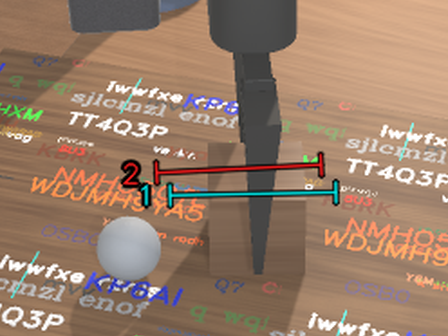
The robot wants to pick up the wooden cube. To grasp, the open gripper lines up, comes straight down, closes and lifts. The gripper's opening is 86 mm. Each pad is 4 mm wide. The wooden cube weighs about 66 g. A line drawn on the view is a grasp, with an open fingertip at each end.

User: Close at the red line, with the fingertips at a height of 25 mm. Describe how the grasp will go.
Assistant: The fingers miss it, and close on air.
